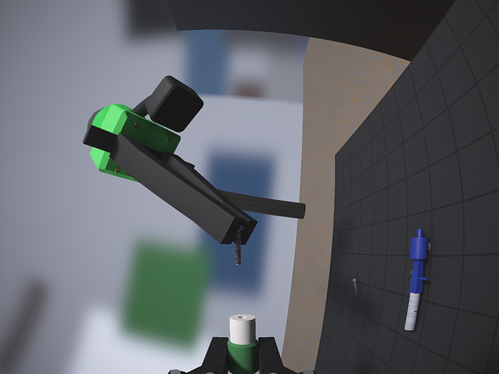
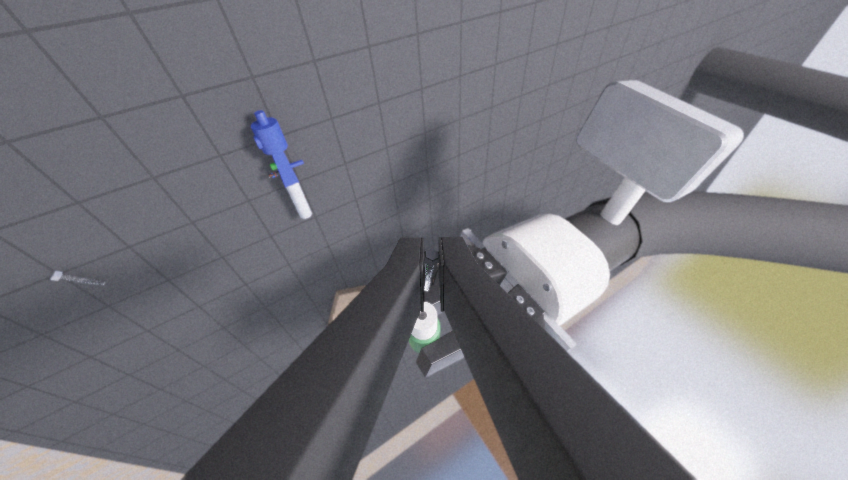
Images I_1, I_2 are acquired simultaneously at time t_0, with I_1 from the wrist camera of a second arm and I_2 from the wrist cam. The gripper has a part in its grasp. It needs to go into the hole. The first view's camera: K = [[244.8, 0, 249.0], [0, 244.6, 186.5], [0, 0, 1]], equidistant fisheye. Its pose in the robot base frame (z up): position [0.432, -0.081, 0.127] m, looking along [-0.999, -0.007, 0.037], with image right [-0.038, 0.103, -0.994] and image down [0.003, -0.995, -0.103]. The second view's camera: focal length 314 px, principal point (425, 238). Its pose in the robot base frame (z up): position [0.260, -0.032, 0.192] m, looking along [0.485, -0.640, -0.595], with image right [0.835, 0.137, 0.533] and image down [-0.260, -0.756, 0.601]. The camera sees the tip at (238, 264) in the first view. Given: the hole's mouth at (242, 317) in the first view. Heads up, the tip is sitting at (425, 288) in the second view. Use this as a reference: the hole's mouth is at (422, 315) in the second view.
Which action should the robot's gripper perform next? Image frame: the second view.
Swing the part's back end 8° left and 5° to the near side, pivoting on its tip. Move the part 2.0 mm left and 0.9 mm to the far side. Then guide it straight in.
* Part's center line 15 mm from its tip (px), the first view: (238, 235)
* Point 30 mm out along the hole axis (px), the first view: (242, 261)
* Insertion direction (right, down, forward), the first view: [0.01, 0.97, -0.26]
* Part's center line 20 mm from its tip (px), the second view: (432, 255)
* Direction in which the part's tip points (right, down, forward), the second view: [-0.11, 0.66, 0.75]
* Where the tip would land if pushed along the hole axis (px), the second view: (426, 317)
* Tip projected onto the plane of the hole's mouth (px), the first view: (239, 317)
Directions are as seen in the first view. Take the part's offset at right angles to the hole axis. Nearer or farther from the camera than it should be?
nearer
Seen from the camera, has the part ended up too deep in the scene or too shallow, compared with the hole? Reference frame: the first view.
Too shallow
